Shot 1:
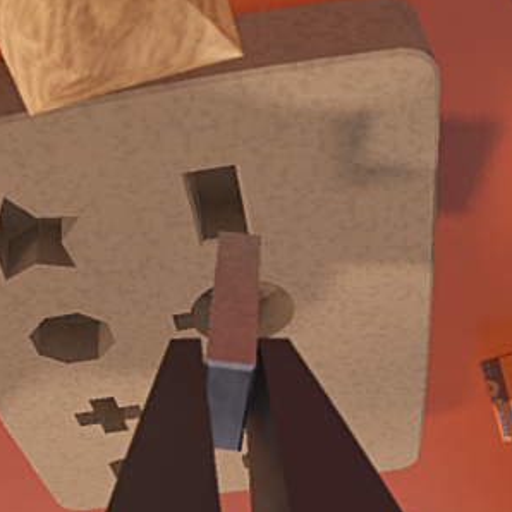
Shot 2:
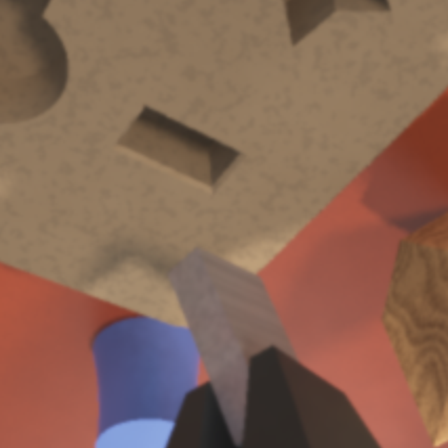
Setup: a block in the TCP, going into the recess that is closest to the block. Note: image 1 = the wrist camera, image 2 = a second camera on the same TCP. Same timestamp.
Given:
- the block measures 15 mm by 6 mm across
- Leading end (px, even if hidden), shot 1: (235, 273)
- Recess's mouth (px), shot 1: (219, 207)
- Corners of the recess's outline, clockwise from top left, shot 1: (186, 175), (235, 167), (249, 236), (203, 243)
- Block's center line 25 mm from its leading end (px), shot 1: (226, 385)
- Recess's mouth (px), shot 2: (180, 151)
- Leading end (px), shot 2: (214, 272)
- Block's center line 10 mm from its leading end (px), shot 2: (237, 326)
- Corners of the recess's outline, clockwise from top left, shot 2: (145, 109), (240, 156), (211, 190), (118, 147)
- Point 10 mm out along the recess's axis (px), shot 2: (181, 199)
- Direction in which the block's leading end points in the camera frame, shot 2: [-0.31, -0.85, 0.42]
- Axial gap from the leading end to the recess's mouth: 20.0 mm
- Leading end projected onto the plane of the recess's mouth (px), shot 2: (208, 175)
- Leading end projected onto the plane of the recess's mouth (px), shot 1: (223, 179)

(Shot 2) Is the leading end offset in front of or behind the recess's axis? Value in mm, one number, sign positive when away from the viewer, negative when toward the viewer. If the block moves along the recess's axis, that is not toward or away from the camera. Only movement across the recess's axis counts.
5.0

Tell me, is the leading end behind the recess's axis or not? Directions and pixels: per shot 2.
Yes

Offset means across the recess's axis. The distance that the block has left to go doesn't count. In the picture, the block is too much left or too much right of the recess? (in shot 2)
Too much right

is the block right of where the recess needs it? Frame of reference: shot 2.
yes

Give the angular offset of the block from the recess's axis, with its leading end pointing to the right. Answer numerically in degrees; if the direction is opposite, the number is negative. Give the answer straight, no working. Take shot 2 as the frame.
-16

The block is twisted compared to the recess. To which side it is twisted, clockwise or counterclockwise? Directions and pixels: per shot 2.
Clockwise

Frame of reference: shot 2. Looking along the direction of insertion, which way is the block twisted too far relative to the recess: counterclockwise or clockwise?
clockwise

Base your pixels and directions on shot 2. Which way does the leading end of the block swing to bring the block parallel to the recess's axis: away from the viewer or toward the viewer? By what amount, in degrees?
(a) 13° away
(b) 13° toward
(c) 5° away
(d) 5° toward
c

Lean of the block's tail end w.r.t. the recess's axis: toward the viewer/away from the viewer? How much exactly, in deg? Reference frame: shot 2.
Away, 5°

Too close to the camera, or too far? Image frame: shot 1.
Too close.

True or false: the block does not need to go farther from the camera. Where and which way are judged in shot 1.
False

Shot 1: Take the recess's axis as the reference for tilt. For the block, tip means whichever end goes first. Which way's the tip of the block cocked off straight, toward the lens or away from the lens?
Away
